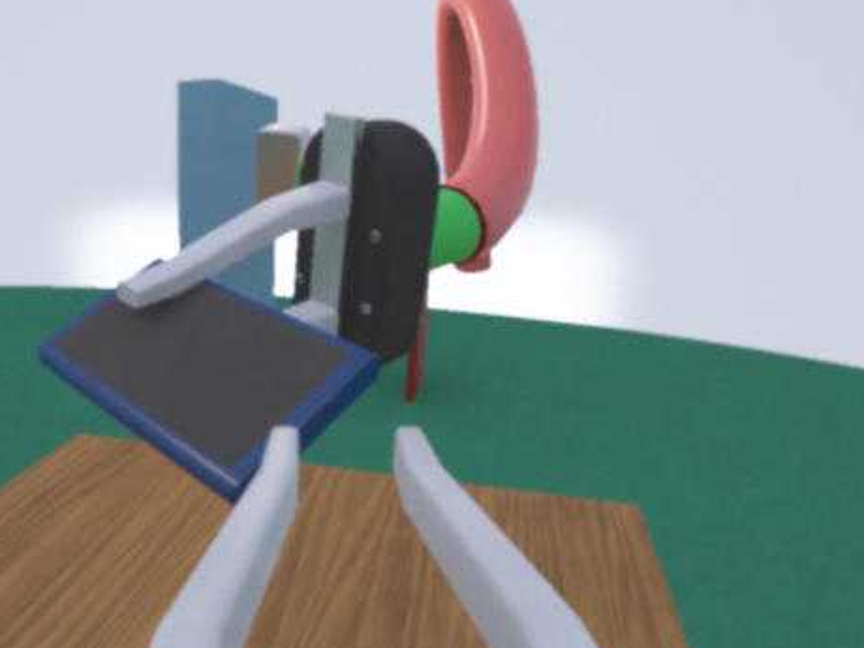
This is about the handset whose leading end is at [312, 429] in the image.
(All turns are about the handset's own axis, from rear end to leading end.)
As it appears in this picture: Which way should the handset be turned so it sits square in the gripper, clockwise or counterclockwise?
Clockwise
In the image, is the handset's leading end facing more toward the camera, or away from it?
Toward
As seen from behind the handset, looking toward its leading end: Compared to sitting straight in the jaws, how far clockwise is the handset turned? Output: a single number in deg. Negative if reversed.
19
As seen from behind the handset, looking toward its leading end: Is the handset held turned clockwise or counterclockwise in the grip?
Clockwise
